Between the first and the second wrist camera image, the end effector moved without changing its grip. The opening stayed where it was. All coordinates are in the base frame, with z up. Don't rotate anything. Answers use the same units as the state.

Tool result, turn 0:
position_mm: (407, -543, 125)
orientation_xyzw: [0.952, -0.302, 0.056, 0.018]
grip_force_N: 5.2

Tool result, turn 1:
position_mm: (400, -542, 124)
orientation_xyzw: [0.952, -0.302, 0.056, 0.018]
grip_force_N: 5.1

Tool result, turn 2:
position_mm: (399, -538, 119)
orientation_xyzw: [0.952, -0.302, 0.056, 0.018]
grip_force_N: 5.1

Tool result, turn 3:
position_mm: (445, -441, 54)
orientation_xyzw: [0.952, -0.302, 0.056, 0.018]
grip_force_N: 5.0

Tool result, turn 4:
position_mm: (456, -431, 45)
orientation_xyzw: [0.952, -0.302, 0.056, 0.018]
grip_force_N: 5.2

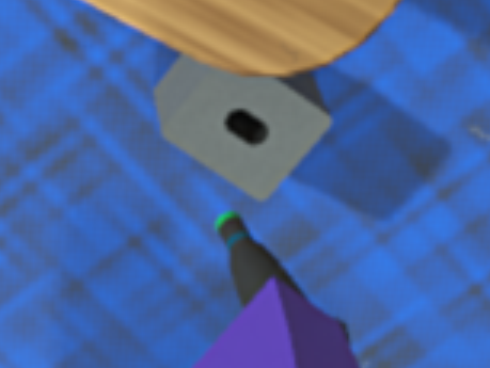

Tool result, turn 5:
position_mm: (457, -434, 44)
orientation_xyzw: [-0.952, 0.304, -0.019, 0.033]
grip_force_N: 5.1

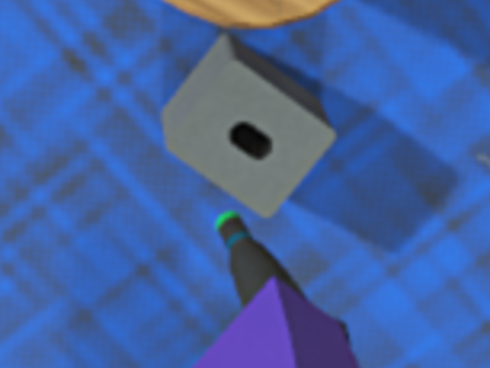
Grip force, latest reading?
5.1 N
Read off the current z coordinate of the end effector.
44 mm
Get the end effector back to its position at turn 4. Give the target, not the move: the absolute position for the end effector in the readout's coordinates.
(456, -431, 45)
